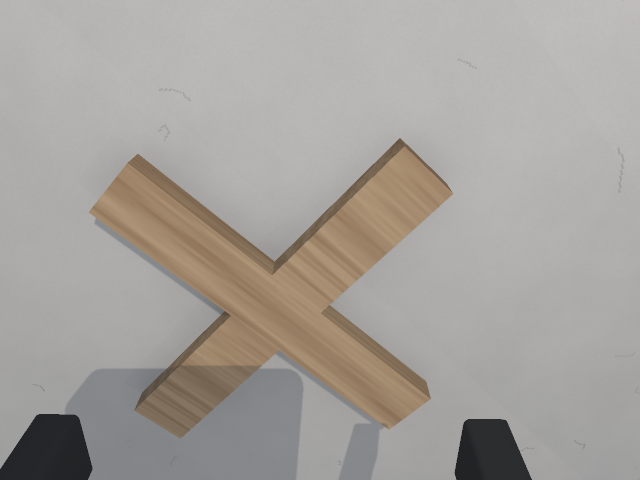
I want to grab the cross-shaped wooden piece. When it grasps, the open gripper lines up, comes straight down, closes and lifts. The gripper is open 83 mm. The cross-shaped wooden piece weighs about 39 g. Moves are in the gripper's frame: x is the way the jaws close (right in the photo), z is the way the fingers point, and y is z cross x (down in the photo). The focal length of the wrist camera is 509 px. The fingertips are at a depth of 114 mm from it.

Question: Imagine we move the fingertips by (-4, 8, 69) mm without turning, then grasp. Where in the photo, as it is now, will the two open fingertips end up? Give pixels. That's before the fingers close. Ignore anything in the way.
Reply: (162, 304) and (398, 306)

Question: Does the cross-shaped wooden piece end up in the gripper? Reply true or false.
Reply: false

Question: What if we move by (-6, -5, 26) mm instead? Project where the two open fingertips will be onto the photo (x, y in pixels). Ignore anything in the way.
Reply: (100, 351) and (413, 354)

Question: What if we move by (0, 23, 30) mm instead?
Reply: (144, 418) and (423, 422)
